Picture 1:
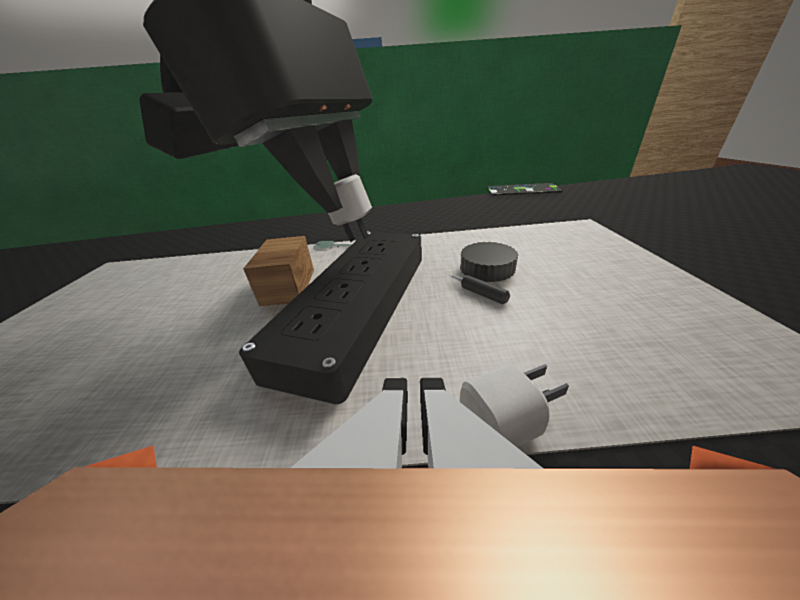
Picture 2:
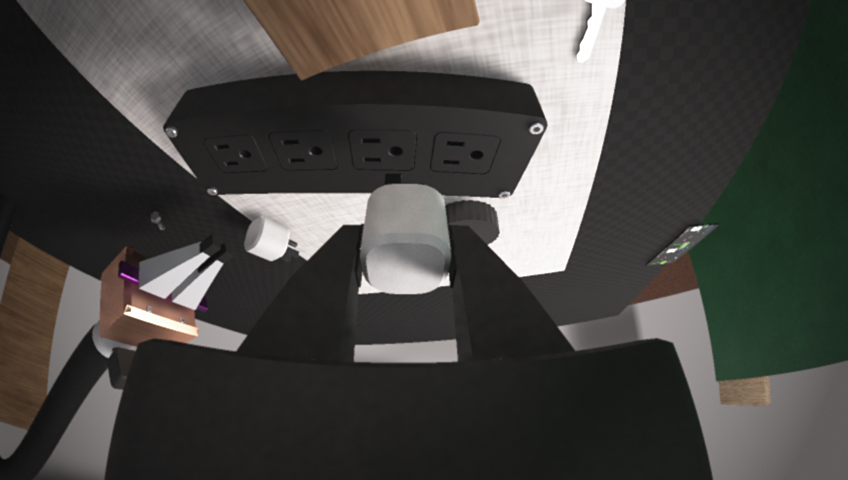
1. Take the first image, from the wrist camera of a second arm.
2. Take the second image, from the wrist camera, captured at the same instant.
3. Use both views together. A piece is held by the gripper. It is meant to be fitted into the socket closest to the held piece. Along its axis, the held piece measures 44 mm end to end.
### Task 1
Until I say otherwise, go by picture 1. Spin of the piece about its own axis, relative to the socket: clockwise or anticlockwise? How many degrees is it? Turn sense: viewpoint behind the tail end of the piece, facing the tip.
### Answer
Anticlockwise, 1°
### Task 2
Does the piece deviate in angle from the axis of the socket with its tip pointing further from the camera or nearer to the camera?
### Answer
Nearer
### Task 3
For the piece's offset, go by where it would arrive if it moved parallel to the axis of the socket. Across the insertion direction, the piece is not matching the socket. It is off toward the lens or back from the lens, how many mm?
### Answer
Back from the lens, 10 mm.
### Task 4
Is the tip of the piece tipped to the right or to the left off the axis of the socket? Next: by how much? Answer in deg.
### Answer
Right, 15°
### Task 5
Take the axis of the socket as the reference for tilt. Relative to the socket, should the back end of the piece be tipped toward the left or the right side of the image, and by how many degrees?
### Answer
Toward the right side, 15 degrees
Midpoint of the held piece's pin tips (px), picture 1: (362, 236)
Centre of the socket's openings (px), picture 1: (361, 265)
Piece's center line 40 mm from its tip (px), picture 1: (340, 187)
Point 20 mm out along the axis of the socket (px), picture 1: (357, 242)
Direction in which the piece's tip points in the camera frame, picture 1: [0.34, 0.82, 0.45]
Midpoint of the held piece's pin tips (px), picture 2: (406, 187)
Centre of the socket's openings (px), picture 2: (382, 151)
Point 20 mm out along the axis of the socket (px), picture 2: (379, 186)
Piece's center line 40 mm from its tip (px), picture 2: (405, 262)
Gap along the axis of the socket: 20 mm
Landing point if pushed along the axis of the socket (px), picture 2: (406, 150)
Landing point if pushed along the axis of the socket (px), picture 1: (365, 259)
